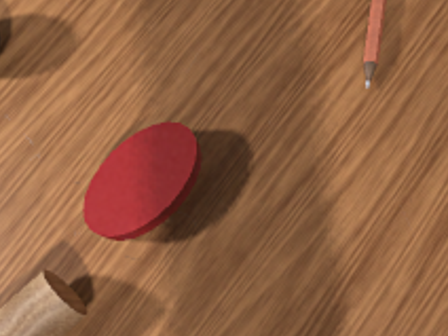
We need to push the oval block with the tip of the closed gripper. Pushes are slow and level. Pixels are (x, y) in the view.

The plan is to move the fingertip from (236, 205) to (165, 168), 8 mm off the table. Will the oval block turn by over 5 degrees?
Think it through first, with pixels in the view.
In the view, it goes mostly left.
The center of mass is at (144, 181).
The push's line passes above the center of mass.
Pushing left, above the center of mass, turns it counterclockwise.
Answer: Yes
